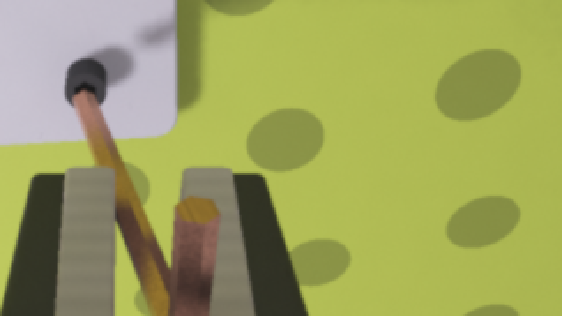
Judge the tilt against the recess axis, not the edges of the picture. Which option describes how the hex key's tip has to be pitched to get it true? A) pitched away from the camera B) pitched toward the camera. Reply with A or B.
B
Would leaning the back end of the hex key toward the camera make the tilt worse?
Yes
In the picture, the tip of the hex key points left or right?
left
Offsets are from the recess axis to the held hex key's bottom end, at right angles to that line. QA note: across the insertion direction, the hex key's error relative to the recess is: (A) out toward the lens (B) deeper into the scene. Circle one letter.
A
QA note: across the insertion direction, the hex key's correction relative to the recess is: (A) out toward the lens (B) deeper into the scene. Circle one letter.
B
